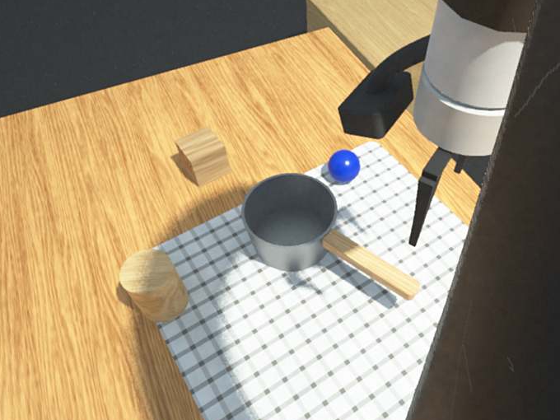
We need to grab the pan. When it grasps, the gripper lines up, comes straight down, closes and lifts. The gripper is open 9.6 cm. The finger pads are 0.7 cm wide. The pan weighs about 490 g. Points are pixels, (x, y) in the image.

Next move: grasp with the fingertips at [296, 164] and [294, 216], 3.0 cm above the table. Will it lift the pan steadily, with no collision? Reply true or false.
true
